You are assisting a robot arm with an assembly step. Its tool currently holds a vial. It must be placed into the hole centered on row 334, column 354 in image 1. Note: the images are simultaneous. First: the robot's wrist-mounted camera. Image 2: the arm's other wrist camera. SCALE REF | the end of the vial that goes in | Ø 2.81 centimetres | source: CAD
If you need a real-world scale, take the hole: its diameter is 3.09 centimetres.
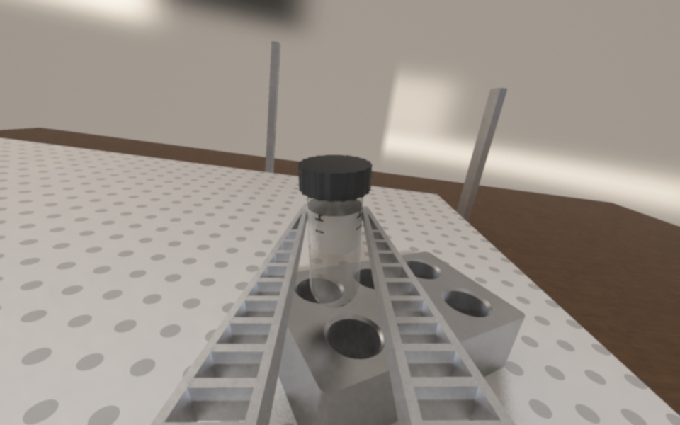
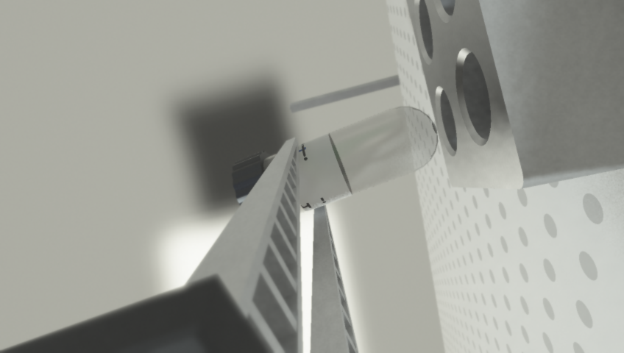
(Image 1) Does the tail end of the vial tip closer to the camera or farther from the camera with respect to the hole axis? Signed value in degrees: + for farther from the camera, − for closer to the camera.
-5.4

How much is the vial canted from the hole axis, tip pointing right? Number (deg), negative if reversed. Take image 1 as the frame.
6.2

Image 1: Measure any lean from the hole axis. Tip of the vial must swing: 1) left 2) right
1

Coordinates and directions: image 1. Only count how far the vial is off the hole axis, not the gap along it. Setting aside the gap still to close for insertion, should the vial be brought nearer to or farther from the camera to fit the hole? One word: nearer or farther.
nearer
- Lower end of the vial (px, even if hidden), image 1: [334, 301]
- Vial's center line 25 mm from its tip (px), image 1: [334, 265]
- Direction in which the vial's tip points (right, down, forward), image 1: [-0.01, 0.91, 0.41]
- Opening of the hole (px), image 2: [471, 98]
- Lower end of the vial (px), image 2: [434, 127]
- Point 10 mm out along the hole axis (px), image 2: [442, 105]
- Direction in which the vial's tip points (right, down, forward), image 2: [0.92, -0.35, -0.15]
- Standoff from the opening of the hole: 1.12 cm
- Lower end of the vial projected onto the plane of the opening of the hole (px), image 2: [462, 121]
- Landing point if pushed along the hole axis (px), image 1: [332, 316]

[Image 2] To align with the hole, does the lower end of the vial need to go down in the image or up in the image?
Up

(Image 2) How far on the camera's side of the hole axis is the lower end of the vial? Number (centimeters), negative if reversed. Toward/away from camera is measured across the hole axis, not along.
-1.66
